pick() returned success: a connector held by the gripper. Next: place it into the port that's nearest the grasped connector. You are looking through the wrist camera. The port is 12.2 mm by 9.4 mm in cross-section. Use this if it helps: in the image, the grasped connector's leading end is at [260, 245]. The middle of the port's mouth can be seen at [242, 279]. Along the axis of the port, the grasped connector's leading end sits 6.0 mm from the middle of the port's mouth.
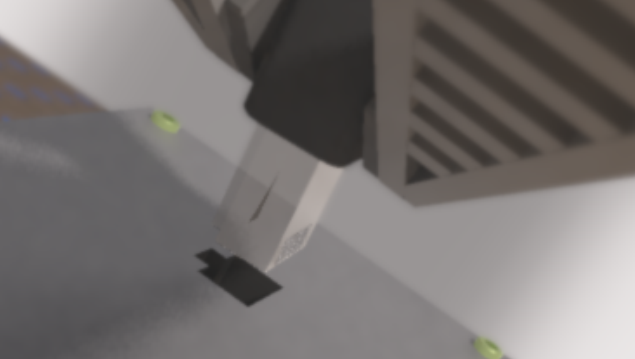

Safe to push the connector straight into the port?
No. Tilt the connector's back end 5 degrees right and 5 degrees away from the camera, pivoting on its tip. Shift the connector 3.7 mm away from the camera. Then push it straight in.
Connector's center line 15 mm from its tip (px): [316, 130]
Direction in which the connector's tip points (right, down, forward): [-0.43, 0.80, 0.42]
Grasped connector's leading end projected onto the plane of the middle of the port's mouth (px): [234, 288]
